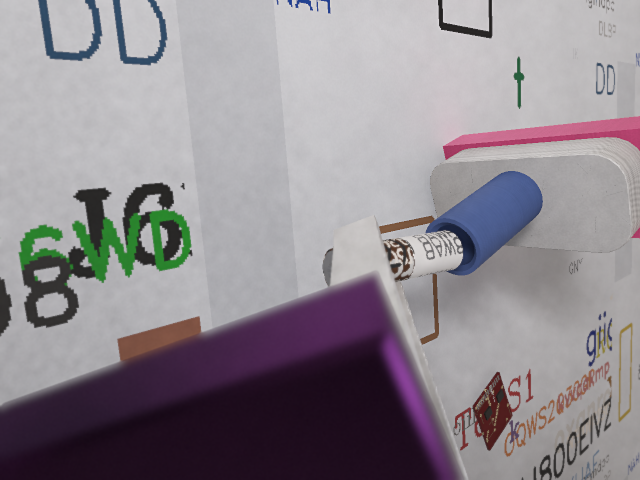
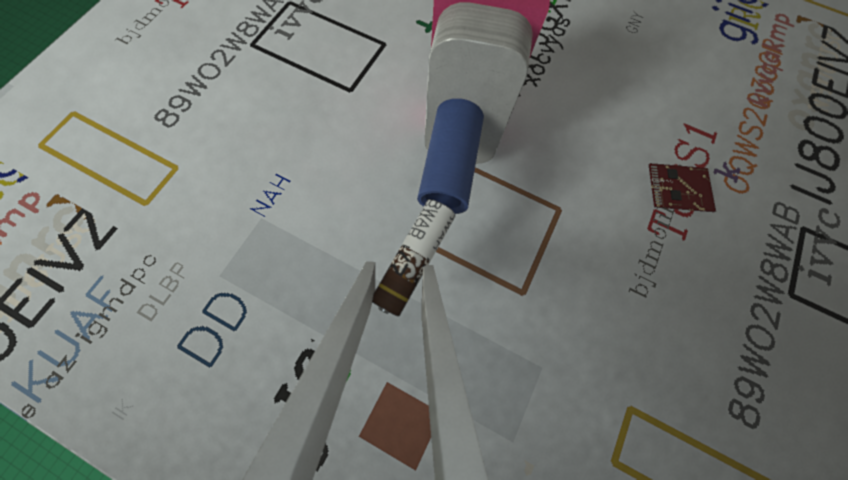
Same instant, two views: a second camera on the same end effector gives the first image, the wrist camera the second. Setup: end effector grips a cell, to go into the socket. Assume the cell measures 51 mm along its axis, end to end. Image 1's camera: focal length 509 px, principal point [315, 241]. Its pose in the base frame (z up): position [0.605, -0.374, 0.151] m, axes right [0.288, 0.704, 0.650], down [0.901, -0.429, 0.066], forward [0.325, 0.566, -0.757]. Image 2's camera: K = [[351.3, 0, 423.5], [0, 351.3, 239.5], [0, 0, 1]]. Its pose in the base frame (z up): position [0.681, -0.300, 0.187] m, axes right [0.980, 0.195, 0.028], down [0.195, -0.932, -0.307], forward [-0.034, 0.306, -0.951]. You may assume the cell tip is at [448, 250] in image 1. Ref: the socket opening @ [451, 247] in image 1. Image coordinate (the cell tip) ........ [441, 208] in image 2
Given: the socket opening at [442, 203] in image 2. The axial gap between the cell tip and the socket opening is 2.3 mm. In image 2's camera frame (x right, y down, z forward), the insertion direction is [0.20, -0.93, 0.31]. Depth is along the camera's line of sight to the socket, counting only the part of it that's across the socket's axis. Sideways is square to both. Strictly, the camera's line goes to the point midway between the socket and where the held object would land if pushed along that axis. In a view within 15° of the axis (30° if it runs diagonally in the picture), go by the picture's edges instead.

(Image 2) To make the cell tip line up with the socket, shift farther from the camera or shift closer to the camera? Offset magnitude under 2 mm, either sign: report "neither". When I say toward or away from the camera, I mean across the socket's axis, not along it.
neither
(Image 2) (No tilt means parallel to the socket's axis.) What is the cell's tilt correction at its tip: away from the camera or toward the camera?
The tip needs 8° away from the camera.
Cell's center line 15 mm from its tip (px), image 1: [417, 255]
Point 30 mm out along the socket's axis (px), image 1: [401, 287]
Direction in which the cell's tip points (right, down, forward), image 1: [0.83, -0.12, 0.54]
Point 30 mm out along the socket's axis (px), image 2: [429, 268]
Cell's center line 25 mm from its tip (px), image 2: [413, 257]
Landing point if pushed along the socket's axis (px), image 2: [442, 203]
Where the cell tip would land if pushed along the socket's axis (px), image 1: [451, 247]
